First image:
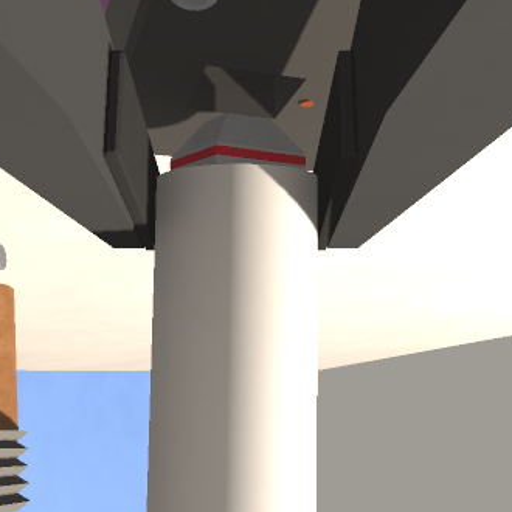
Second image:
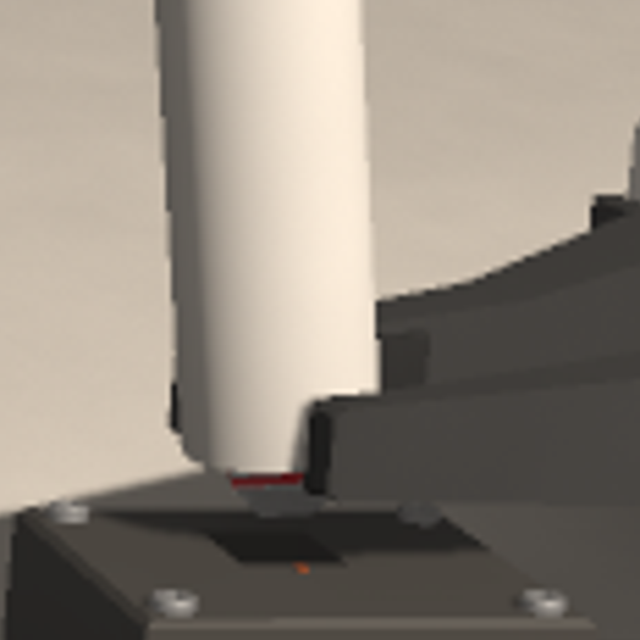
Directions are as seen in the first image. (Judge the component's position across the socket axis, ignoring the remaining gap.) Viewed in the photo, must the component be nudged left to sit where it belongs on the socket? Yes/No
No
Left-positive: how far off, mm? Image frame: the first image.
1 mm
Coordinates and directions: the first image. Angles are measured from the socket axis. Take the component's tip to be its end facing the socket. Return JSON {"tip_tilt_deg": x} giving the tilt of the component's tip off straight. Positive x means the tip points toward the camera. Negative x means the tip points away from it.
{"tip_tilt_deg": 10}
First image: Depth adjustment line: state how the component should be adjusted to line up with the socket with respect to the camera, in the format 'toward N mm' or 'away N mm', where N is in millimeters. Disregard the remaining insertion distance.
away 2 mm
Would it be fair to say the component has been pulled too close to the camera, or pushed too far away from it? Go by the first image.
pulled
